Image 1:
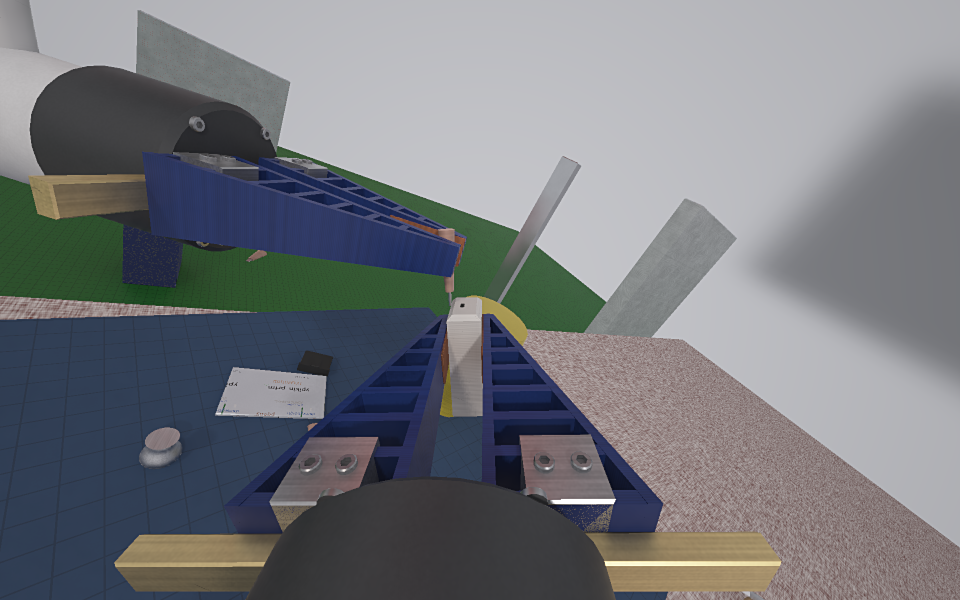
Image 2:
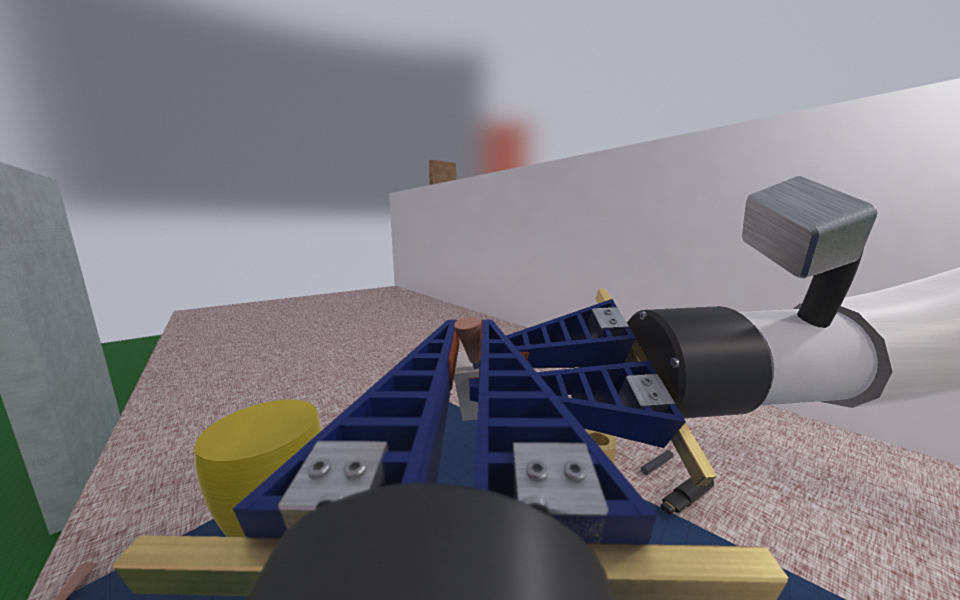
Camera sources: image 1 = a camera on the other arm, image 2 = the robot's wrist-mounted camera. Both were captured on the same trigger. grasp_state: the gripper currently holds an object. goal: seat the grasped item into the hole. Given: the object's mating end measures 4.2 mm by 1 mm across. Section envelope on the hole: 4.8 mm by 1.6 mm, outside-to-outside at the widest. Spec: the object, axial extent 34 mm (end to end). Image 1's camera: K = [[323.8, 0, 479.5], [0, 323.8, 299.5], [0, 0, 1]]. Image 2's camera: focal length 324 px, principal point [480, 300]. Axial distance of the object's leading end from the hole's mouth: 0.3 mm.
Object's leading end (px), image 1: [450, 304]
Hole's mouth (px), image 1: [462, 305]
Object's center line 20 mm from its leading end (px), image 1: [447, 261]
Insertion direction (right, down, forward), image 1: [0.03, 0.94, 0.33]
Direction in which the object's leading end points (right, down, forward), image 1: [0.03, 0.96, 0.27]
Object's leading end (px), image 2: [477, 368]
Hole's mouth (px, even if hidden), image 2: [477, 359]
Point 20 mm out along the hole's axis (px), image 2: [474, 334]
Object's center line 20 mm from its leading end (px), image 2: [471, 342]
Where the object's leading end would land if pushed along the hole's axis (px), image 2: [477, 368]
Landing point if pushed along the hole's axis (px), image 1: [450, 305]
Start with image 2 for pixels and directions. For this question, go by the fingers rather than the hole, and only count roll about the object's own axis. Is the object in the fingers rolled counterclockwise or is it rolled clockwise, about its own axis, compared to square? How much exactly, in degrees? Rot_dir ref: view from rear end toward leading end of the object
Unclear from this view: somewhere between 11° clockwise and 19° counterclockwise. I'd look again from closer, or from another side.
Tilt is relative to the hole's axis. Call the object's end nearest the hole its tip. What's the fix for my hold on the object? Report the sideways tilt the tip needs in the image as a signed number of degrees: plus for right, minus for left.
-3°
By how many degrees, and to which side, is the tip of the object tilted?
3° to the right
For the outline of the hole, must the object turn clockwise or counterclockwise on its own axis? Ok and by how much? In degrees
Can't tell exactly from this view: probably between 11° clockwise and 18° counterclockwise. A closer look or another angle would help.
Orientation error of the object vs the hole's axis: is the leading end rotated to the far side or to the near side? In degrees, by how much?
0°
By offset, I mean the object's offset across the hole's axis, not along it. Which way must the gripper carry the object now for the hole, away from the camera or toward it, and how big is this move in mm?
Away from the camera, 5 mm.
